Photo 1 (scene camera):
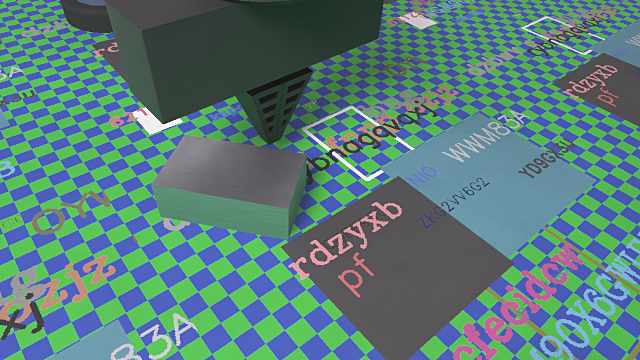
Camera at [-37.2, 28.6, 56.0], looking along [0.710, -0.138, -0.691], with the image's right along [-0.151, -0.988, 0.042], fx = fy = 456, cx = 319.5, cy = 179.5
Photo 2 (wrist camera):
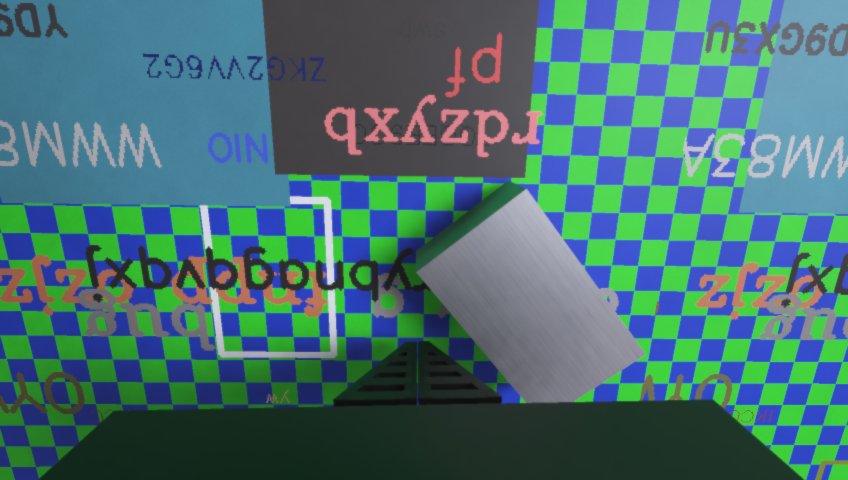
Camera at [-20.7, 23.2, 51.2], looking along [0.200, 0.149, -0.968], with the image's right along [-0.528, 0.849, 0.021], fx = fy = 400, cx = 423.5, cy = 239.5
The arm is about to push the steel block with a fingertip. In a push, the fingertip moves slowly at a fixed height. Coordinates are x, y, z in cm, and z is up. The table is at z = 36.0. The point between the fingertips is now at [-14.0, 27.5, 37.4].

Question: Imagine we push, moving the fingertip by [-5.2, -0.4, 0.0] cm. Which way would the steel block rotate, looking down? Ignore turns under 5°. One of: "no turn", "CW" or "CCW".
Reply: CW
